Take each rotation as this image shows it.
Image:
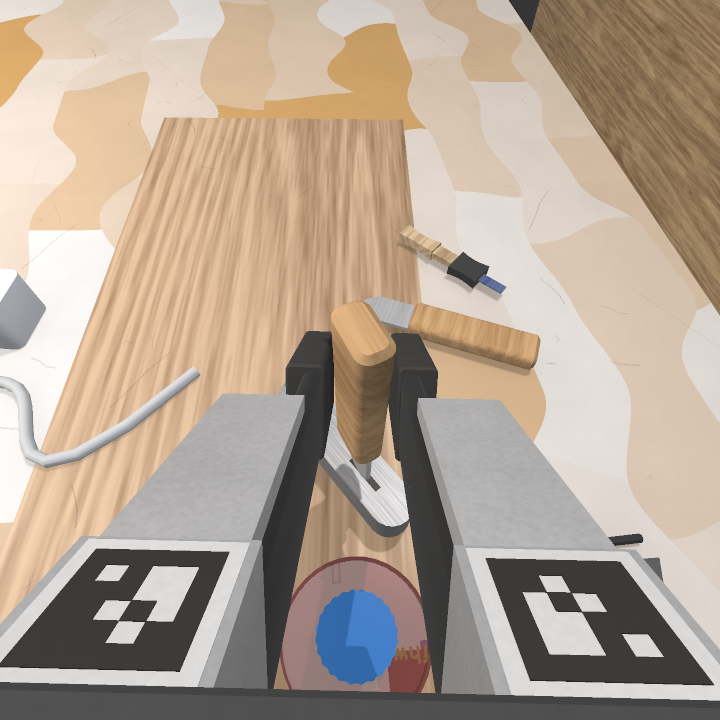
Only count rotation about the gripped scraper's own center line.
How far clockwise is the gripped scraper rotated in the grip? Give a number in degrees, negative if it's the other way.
-28
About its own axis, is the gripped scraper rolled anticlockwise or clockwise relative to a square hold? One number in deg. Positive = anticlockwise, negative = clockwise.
28
